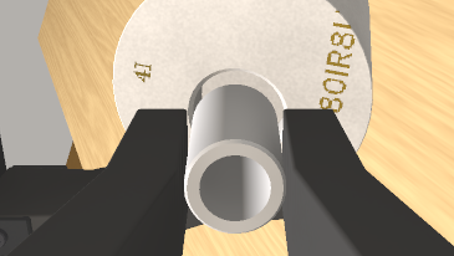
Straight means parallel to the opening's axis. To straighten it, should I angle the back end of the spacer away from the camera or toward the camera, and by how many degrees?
Away from the camera, 6.2 degrees
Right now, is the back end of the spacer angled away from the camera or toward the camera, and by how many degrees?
Toward the camera, 6.2 degrees
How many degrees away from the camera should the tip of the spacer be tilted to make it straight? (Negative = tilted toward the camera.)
-6.2°
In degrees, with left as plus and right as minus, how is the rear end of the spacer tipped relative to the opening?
-7.7°
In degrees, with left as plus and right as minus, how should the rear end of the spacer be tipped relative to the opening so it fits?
+7.7°
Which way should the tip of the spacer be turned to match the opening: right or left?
Right
